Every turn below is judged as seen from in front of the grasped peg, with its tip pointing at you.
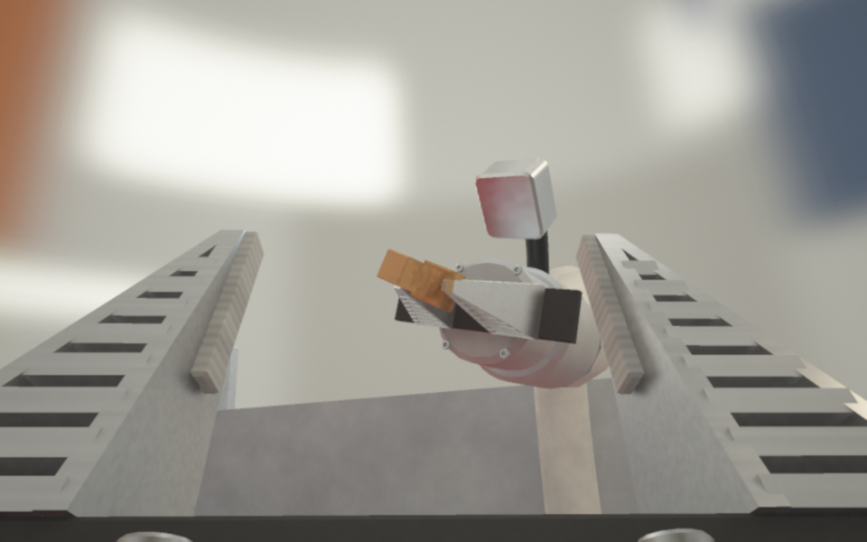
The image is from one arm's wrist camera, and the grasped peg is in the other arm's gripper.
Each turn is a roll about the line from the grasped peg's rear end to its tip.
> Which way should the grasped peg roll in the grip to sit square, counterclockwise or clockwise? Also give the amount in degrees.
15° counterclockwise
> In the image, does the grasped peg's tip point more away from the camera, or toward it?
Toward
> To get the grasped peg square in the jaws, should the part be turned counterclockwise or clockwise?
Counterclockwise
